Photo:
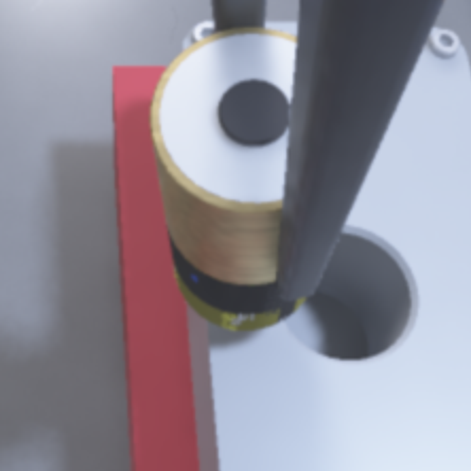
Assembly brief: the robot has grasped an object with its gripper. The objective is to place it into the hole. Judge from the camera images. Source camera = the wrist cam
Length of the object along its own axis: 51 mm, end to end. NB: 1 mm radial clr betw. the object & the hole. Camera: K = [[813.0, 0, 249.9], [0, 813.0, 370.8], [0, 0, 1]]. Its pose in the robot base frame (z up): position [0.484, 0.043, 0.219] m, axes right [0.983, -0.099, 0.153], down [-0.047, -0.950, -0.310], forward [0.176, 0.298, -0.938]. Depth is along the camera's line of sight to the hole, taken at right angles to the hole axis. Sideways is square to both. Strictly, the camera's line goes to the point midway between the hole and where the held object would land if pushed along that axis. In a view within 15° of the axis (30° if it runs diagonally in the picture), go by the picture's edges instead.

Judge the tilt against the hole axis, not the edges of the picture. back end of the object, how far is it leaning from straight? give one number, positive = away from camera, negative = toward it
-7°

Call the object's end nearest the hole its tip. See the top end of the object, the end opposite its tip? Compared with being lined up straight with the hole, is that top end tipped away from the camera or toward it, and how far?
Toward the camera, 7 degrees.

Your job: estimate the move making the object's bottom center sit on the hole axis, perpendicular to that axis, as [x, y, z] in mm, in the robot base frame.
[21.6, -2.2, 0.0]

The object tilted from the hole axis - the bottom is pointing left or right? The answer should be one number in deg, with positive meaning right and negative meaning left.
+5

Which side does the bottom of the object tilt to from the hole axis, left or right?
Right

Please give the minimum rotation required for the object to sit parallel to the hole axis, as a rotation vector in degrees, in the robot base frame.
[-4, 7, 0]

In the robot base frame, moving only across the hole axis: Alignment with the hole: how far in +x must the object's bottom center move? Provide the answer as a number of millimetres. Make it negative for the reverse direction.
+21.6
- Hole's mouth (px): (345, 292)
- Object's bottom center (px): (244, 264)
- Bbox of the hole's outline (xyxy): [276, 229, 413, 358]
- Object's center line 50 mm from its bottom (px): (254, 115)
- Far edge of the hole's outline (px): (371, 237)
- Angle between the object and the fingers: 2 deg
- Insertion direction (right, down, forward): [-0.15, 0.31, 0.94]
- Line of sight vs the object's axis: 22 deg
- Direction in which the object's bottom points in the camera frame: [-0.03, 0.24, 0.97]
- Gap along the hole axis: 9.6 mm
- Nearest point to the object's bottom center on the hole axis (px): (359, 272)
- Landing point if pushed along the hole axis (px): (237, 285)
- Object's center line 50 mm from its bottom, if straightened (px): (303, 92)
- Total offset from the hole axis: 21.7 mm
